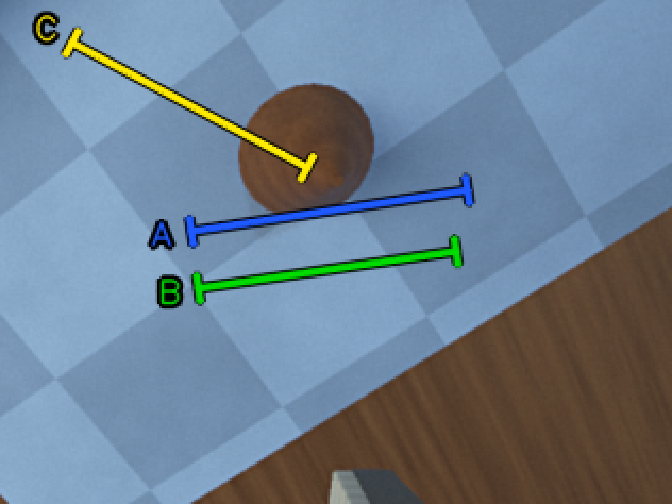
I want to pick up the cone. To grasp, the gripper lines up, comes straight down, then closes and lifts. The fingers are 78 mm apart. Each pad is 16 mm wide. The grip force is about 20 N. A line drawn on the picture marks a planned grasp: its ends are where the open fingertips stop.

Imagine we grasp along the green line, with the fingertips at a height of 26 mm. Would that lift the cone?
No
